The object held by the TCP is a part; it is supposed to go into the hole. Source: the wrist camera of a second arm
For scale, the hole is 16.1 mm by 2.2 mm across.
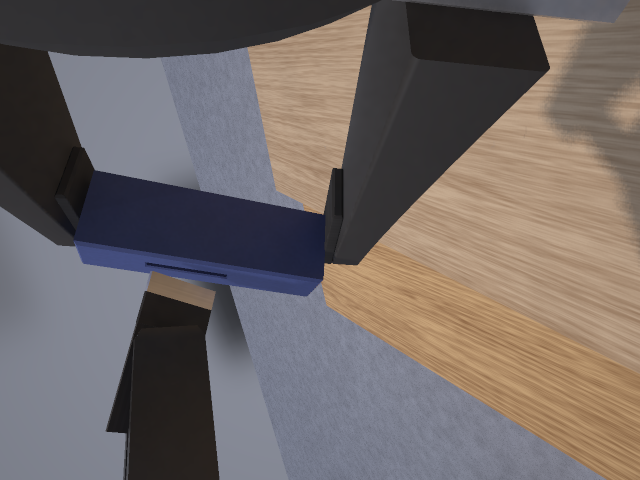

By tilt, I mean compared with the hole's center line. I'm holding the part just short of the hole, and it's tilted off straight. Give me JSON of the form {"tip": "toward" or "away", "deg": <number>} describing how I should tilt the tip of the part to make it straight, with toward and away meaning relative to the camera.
{"tip": "away", "deg": 7.1}
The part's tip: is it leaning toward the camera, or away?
toward
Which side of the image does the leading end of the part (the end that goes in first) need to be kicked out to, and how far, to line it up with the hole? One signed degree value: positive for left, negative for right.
3.9°
